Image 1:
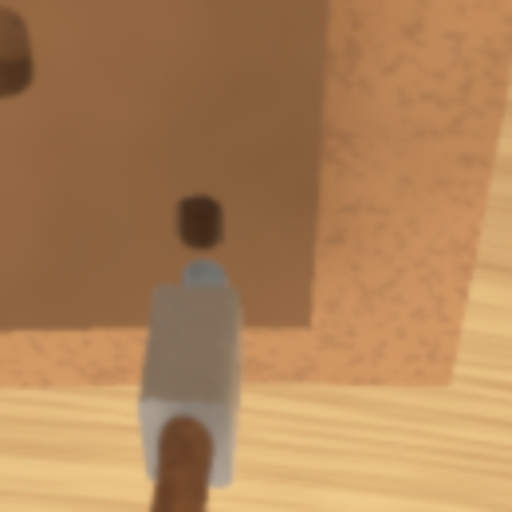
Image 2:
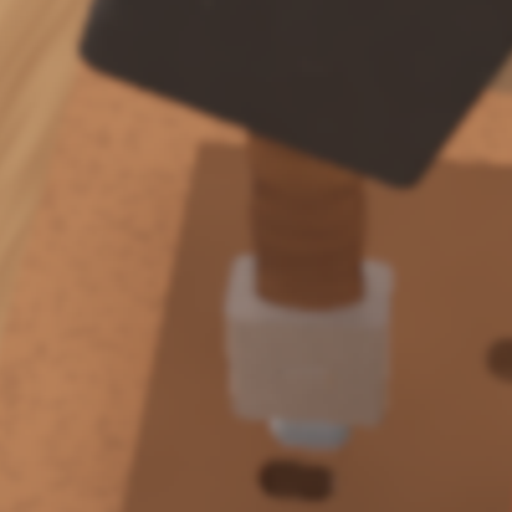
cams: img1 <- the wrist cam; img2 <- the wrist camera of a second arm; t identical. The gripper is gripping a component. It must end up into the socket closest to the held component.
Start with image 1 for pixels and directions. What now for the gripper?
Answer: Tilt the component's tail end 4.0 degrees right and 2.0 degrees to the near side, pivoting on its tip. Shift the component 0.6 mm left and 1.2 mm to the far side. Then push it straight in.

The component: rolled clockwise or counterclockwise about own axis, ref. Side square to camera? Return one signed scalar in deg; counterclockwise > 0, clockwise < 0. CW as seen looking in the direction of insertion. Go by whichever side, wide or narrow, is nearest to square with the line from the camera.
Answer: 6.6
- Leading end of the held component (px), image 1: (205, 283)
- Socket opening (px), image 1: (199, 223)
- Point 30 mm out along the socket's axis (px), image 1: (191, 509)
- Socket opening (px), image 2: (298, 479)
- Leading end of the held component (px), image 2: (311, 431)
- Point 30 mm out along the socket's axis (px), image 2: (301, 246)
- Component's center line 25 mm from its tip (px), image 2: (308, 205)
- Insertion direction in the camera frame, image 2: [0.01, 0.62, 0.78]
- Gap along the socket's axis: 8.2 mm
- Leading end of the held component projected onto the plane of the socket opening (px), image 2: (310, 487)
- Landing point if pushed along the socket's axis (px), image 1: (207, 214)

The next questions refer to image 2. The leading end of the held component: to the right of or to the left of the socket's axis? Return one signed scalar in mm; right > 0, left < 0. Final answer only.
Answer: 1.1
